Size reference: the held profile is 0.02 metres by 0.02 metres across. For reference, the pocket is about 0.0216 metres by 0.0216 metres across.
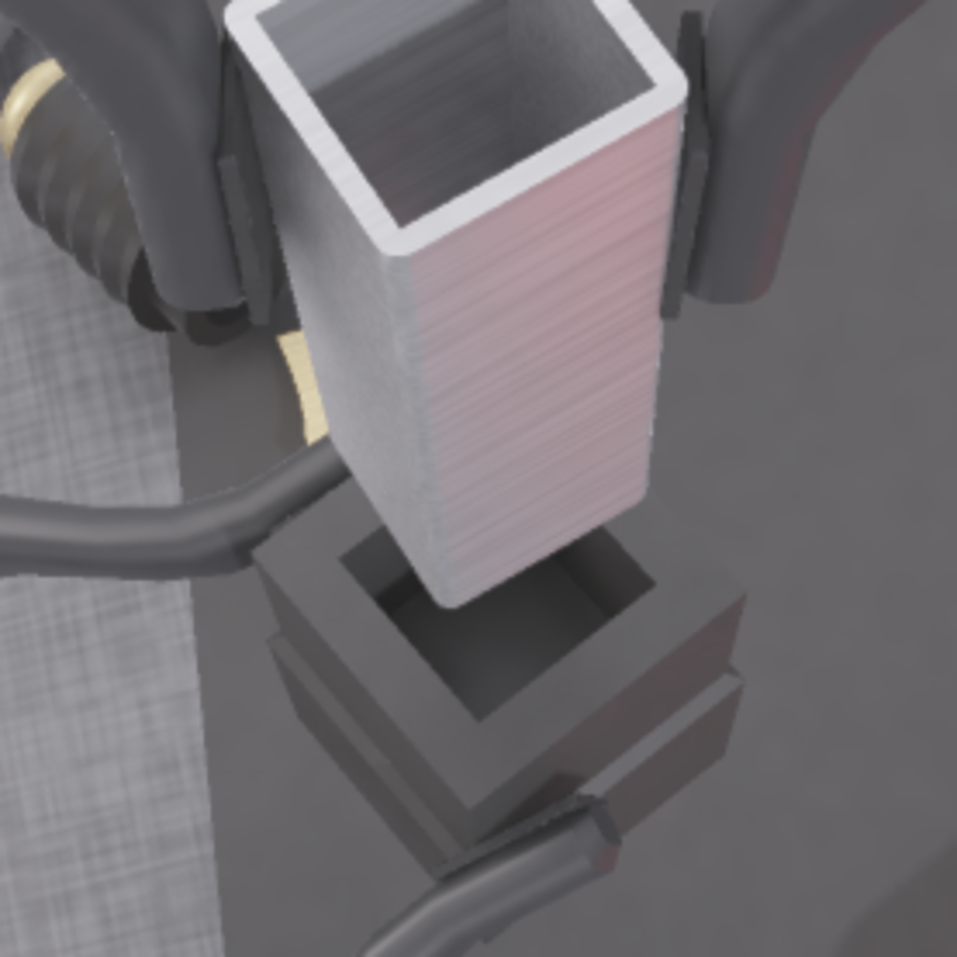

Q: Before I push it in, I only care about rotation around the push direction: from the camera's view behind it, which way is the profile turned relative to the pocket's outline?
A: Clockwise
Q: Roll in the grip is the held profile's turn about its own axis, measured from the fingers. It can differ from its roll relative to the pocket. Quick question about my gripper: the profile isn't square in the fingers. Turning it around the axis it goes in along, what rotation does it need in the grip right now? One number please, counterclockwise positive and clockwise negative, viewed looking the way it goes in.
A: -31°
